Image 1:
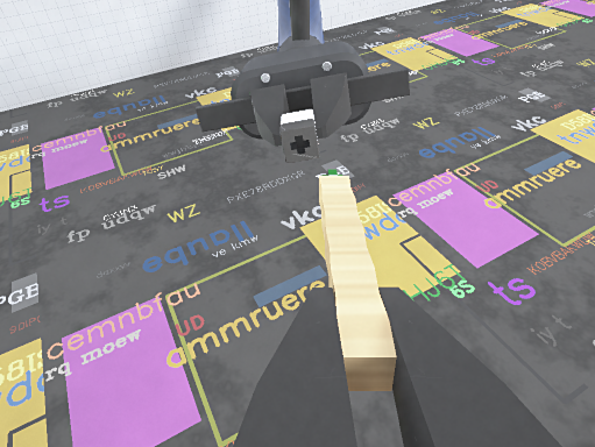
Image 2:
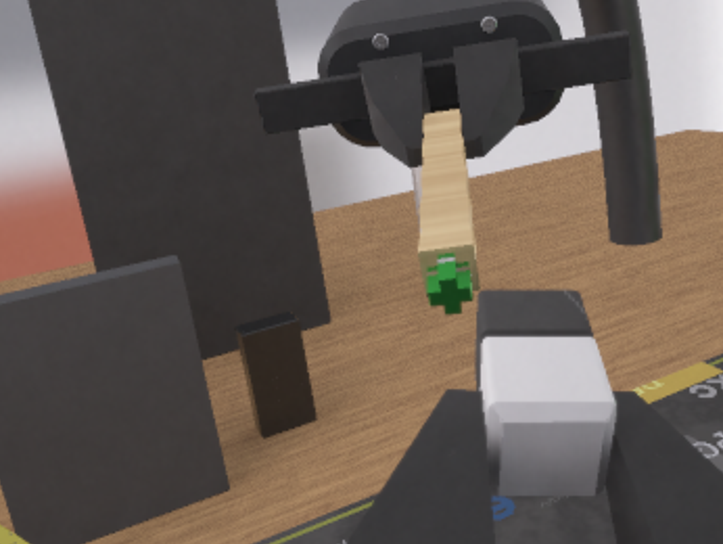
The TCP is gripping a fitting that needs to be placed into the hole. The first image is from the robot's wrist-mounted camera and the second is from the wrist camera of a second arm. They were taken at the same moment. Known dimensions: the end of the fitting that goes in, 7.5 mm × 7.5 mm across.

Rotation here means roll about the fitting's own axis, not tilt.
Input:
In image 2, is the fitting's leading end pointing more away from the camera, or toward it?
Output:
Toward

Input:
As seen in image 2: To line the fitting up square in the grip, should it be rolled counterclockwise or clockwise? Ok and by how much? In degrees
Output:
0°
